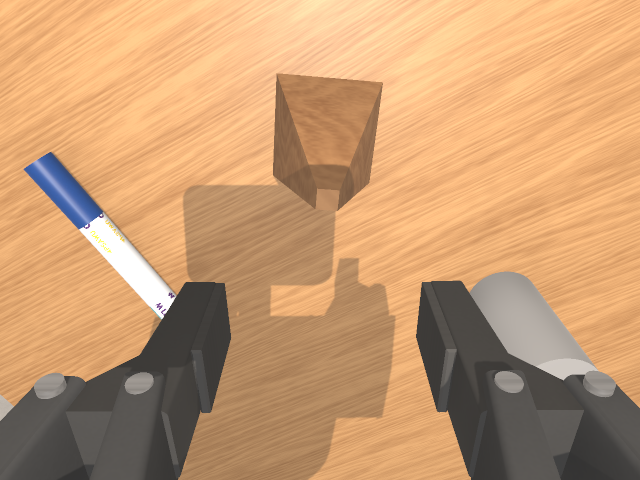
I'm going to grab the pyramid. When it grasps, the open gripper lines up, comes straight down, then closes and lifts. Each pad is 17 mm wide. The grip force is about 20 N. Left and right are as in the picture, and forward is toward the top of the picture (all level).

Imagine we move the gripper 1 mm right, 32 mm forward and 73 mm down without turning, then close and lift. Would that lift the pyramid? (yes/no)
no

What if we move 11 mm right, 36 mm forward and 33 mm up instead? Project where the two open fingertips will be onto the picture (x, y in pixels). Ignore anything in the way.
(242, 244) and (558, 242)

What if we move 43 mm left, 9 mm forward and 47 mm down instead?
(120, 205) and (263, 204)

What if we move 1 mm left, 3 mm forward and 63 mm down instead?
(256, 203) and (384, 202)

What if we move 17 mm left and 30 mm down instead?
(190, 252) and (344, 251)
